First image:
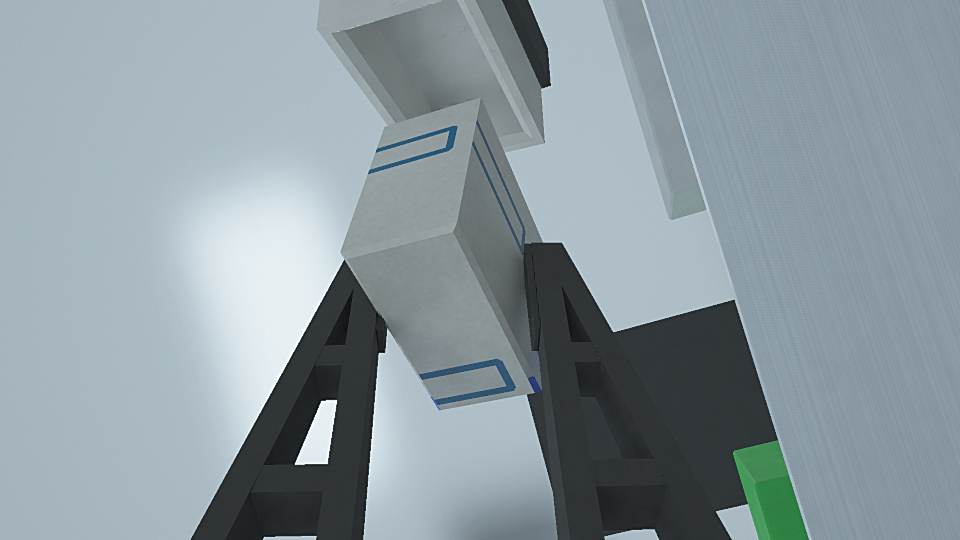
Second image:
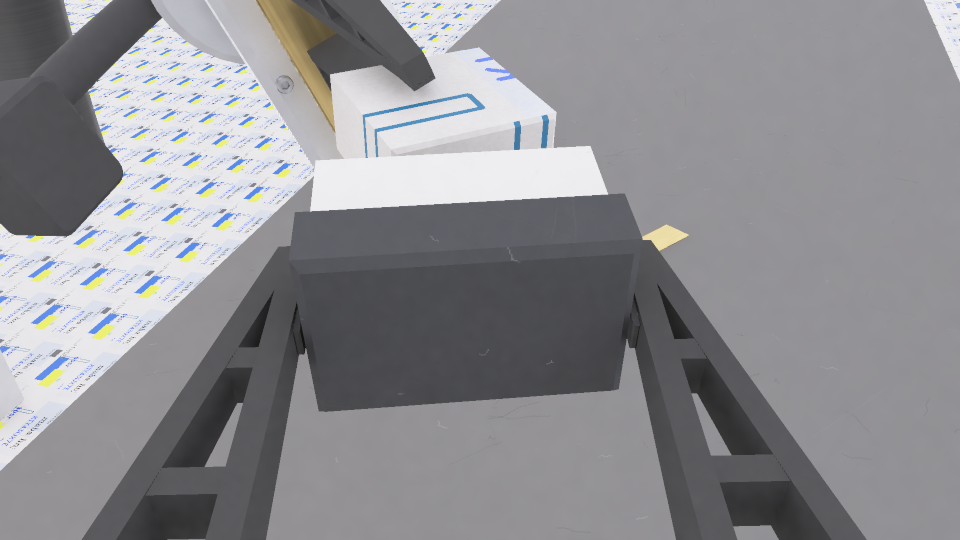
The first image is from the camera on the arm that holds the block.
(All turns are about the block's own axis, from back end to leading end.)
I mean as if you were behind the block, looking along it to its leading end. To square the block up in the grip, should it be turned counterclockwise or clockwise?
Clockwise
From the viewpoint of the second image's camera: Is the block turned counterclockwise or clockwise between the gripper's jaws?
Clockwise
